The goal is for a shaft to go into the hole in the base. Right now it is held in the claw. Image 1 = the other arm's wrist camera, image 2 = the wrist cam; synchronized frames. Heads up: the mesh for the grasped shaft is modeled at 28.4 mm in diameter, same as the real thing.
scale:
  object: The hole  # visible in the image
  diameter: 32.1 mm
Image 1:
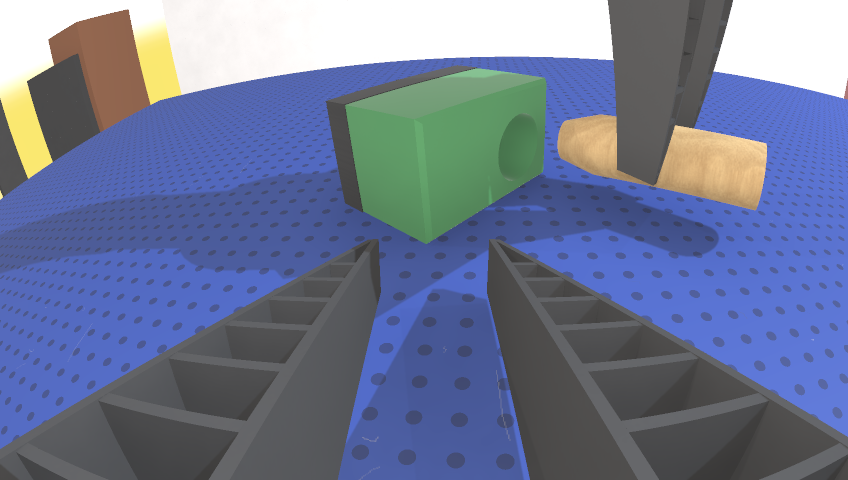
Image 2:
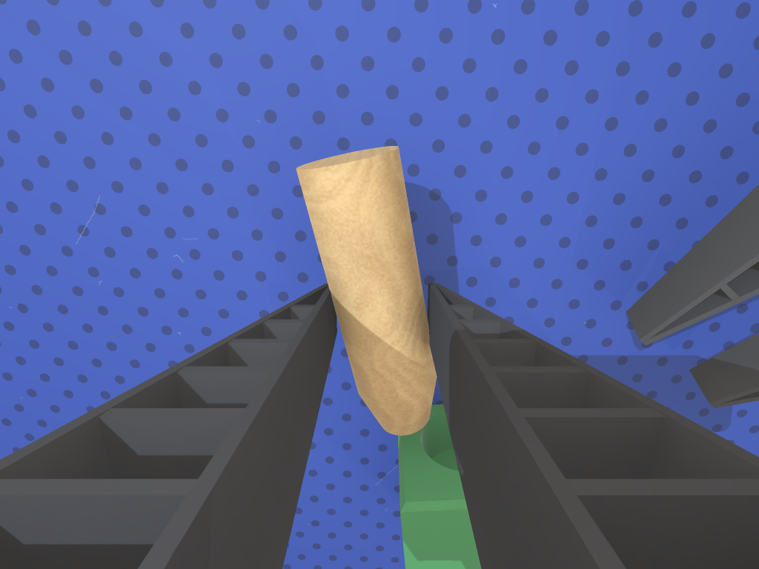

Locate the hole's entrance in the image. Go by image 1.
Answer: (519, 147)

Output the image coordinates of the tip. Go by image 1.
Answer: (565, 139)

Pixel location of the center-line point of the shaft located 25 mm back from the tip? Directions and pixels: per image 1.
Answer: (614, 147)

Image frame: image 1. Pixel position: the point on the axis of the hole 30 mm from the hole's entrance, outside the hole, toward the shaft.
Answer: (577, 164)

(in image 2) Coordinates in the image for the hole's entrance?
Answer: (462, 437)

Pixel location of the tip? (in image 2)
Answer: (404, 415)

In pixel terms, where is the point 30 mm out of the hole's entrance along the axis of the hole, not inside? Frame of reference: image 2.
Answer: (461, 369)

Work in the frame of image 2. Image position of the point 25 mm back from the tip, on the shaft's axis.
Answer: (392, 360)

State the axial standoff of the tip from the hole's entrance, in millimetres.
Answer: 12.4

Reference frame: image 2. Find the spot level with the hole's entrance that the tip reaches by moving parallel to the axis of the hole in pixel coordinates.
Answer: (406, 442)

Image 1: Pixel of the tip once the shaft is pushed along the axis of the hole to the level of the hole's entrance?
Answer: (543, 134)

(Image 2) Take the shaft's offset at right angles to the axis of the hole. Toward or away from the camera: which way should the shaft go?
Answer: Away from the camera

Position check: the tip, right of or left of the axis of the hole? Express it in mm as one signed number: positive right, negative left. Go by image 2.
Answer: -21.3

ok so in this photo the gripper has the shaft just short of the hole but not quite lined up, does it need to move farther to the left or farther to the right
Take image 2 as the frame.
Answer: farther to the right

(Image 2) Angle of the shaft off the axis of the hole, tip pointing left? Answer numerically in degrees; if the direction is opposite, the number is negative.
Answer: -6

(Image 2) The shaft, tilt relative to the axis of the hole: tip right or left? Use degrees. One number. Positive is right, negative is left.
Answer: 6

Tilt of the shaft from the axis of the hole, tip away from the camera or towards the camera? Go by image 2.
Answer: Away

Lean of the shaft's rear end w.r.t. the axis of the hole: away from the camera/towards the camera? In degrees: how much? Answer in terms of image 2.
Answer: 5° towards
